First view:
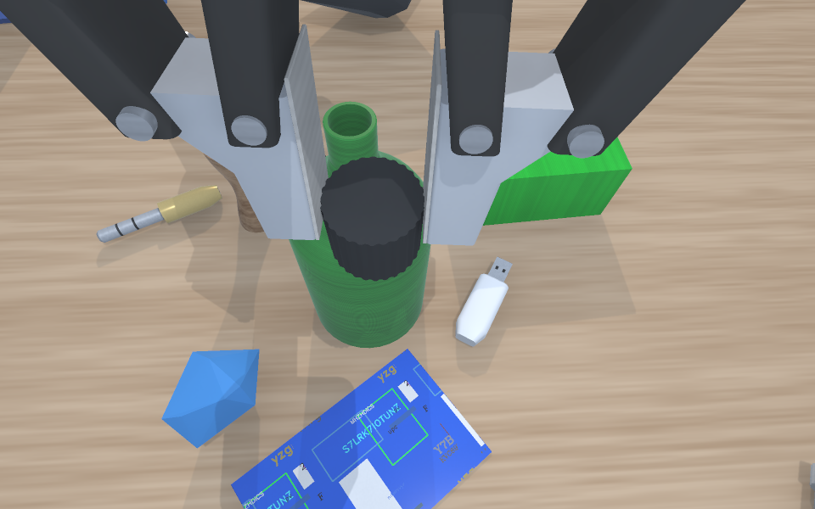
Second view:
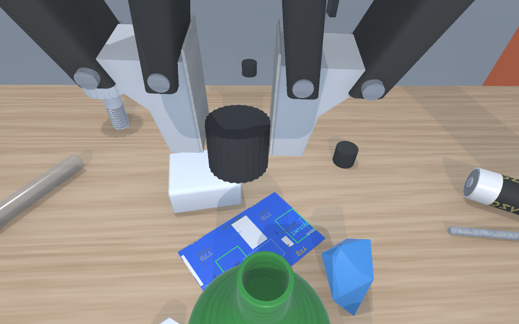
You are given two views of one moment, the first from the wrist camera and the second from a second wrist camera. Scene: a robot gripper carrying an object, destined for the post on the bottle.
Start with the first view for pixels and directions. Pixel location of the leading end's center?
[375, 239]
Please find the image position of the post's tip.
[349, 119]
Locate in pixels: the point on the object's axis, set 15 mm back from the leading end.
[372, 202]
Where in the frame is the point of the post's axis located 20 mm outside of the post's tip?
[342, 52]
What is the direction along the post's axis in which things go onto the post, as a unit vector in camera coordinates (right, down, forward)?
[-0.03, 0.49, 0.87]
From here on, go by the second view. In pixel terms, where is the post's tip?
[265, 276]
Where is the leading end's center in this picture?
[238, 163]
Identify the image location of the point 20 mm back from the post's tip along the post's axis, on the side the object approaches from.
[270, 230]
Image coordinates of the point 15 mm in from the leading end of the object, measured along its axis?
[237, 124]
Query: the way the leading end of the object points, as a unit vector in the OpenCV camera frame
[-0.04, 0.77, 0.64]
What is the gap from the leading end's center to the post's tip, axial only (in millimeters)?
2.0 mm
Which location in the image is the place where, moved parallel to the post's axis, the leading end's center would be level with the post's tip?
[238, 167]
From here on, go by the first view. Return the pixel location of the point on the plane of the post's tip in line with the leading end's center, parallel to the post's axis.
[376, 244]
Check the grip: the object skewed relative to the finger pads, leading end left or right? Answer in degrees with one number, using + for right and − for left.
0
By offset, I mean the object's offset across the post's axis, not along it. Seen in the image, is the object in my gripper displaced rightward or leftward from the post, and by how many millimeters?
Rightward, 3.4 mm
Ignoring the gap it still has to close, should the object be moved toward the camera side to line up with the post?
No
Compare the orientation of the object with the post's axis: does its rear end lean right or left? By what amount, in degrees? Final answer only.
0°
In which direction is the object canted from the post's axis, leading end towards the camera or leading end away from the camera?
away
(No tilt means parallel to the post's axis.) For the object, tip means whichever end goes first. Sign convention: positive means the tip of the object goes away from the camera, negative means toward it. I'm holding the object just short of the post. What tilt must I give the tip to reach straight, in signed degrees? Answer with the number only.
-4
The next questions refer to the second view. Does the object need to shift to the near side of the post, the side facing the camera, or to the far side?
near
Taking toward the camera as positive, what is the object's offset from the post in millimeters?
-37.4 mm
